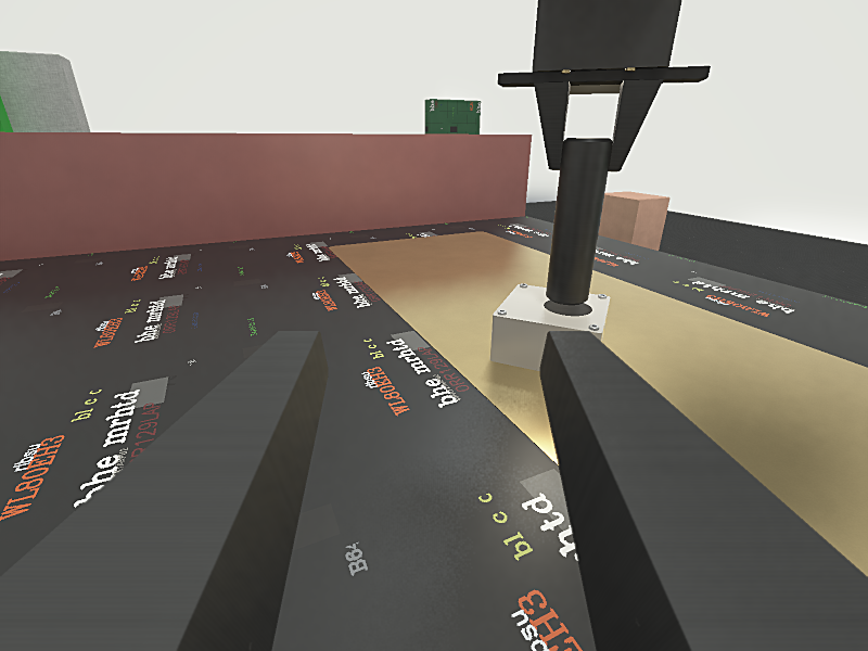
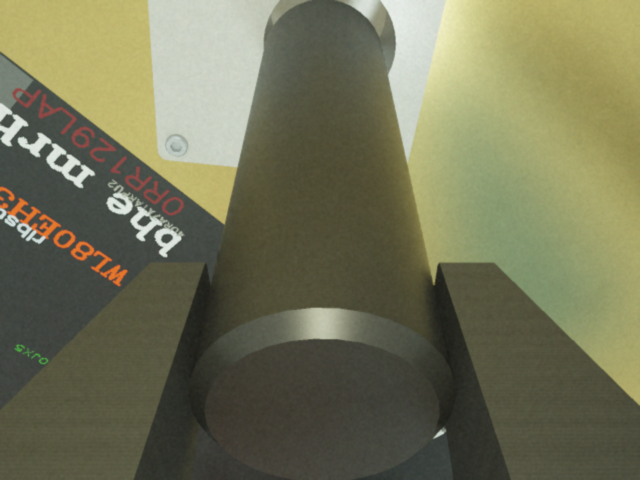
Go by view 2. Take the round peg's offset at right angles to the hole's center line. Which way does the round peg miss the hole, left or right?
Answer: left

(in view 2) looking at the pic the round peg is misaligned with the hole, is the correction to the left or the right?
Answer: to the right
